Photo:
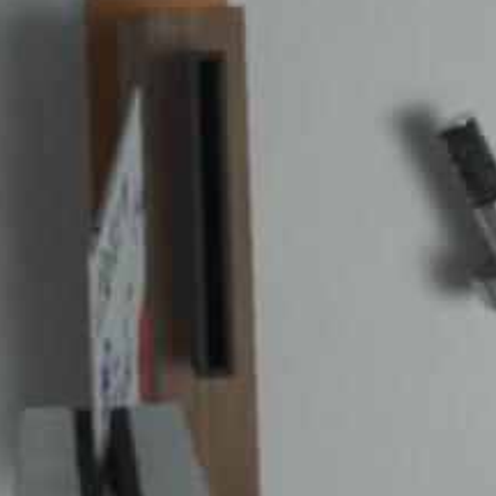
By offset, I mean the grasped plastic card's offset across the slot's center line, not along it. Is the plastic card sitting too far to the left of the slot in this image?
Yes
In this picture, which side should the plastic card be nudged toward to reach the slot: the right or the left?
It should be nudged toward the right.
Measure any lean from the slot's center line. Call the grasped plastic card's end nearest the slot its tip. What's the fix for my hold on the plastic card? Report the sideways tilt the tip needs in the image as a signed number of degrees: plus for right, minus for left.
-10°
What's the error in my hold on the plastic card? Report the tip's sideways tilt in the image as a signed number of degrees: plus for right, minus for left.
10°
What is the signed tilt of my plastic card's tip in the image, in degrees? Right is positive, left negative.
10°
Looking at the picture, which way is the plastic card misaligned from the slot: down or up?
Down
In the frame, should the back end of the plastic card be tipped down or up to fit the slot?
up
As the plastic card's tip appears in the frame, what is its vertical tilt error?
Tip tilted up
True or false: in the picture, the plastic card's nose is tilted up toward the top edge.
True
